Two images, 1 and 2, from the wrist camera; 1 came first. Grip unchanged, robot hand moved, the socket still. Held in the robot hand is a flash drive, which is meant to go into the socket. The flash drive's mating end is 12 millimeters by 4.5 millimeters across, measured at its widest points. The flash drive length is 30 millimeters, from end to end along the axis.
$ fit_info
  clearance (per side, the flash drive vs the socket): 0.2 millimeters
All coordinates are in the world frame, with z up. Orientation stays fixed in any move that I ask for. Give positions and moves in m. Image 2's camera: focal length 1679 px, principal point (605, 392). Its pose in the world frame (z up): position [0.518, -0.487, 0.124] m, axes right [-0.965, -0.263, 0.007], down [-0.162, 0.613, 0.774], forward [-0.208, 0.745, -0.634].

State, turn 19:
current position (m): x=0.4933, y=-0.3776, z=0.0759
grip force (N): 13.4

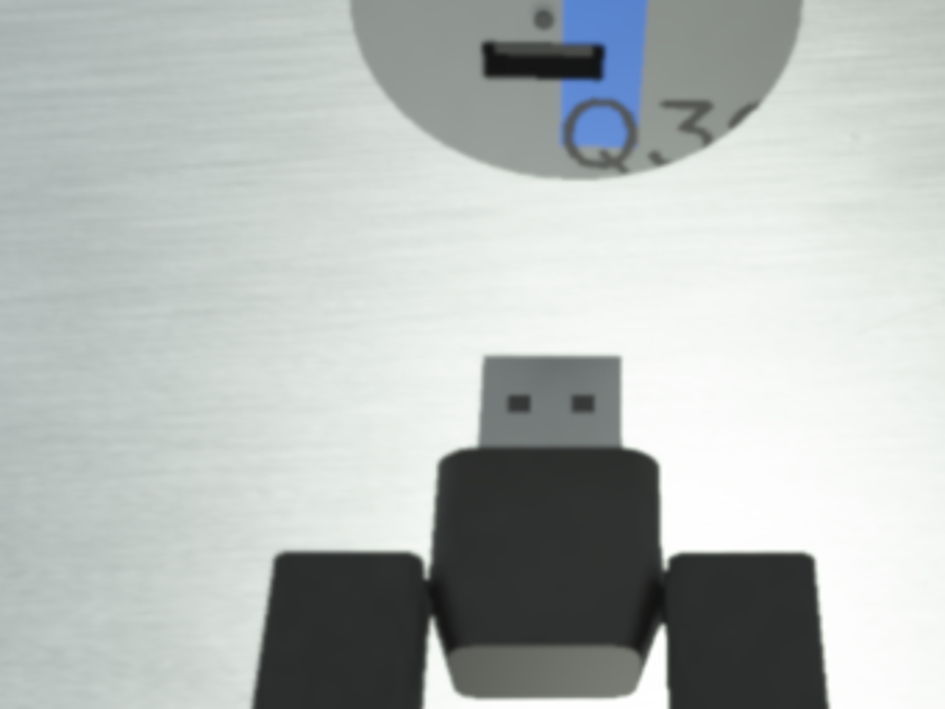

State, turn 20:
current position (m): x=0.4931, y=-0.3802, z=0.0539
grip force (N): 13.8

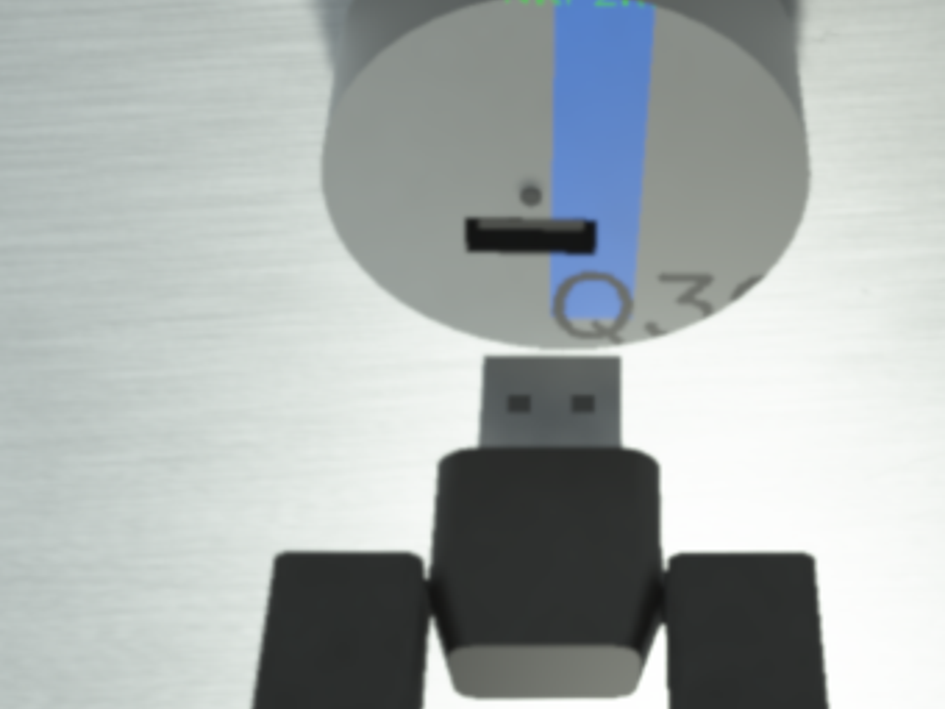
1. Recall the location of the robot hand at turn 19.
x=0.4933, y=-0.3776, z=0.0759
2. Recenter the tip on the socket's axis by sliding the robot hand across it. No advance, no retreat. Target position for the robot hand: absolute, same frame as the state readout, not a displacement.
x=0.4952, y=-0.3792, z=0.0539
